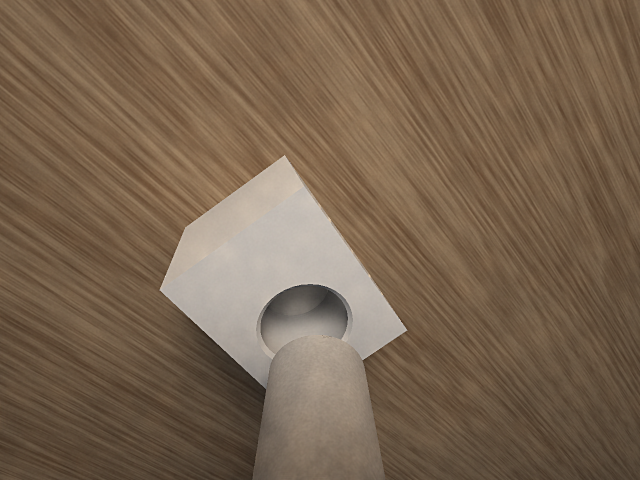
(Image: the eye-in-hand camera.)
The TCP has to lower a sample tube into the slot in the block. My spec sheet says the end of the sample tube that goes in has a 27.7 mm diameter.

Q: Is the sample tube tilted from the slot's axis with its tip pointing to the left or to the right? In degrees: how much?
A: right, 10°
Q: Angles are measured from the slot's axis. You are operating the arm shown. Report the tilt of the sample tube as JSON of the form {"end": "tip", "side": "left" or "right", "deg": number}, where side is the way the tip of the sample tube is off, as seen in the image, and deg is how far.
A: {"end": "tip", "side": "right", "deg": 10}
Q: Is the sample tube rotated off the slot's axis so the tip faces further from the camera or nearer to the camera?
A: further
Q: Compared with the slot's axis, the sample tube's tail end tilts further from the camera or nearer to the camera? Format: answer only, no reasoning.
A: nearer
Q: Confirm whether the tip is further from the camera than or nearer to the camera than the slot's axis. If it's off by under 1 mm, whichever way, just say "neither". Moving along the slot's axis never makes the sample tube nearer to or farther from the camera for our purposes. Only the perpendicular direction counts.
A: further
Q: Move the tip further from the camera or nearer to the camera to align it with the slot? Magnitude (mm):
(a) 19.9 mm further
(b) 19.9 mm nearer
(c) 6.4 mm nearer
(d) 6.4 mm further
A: c
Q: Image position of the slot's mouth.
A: (305, 327)
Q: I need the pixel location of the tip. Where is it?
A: (317, 372)
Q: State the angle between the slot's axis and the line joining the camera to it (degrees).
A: 36°
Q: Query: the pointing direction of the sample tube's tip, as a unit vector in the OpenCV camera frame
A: [-0.02, -0.37, 0.93]
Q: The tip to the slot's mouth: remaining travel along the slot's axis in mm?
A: 13.8 mm
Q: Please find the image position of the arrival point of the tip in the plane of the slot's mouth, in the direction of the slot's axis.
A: (309, 343)
